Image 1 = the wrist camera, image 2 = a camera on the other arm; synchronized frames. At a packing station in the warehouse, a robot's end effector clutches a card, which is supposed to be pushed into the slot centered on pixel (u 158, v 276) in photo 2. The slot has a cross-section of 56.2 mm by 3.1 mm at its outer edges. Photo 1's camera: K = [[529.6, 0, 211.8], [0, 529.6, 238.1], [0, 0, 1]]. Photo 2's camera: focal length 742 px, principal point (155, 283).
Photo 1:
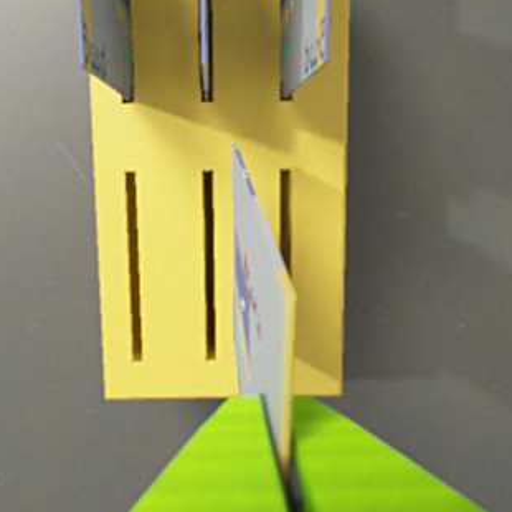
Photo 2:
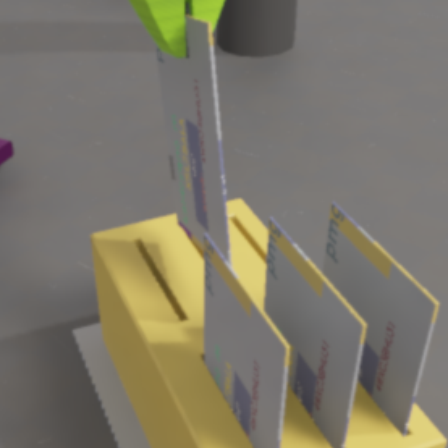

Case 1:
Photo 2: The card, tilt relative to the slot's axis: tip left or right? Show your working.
Tip at (203, 250)
50 mm back along its center line: (189, 121)
If it were straight, that would be at (202, 130)
The difference has a component of 12.1 px left
At about 2.93 px/mm, that's 12.1 / 2.93 = 4.1 mm
Its rear end leans asin(4.1 / 50) = 5° that way, so its tip points right
Final answer: right
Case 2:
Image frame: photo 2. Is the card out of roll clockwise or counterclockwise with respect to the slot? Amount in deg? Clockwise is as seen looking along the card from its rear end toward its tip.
0°
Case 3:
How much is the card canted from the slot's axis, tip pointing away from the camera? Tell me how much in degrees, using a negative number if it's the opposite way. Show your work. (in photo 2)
If it were straight, the card would be seen about 54° from end-on
It's seen about 64° from end-on
Its rear end leans 64 - 54 = 10° farther from the camera, so its tip points closer to the camera
Final answer: -10
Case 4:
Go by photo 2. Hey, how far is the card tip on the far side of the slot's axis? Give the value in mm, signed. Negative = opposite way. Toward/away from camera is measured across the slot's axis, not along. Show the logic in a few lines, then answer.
Photo 2: tip at (203, 250), slot at (158, 276)
Photo 1: tip at (234, 246), slot at (285, 267)
Let g be the gap along the axis, d the offset away from photo 2's camera, and s the offset to the right in photo 2
s ≈ 17.4 mm
In photo 2 it looks 9.0 mm out along the axis: 0.79 g + 0.62 d - 0.02 s = 9.0
In photo 1 it looks -7.8 mm across the axis (right is positive): -0.81 d - 0.59 s = -7.8
Solving: g = 14.2 mm, d = -3.0 mm
Final answer: -3.0
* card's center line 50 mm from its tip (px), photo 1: (251, 348)
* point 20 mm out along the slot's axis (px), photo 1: (296, 283)
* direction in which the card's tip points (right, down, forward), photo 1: [-0.02, -0.34, 0.94]
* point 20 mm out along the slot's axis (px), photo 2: (156, 234)
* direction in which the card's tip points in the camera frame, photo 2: [0.13, 0.87, 0.47]
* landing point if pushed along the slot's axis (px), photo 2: (203, 279)
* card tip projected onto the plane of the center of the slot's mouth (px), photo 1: (232, 238)
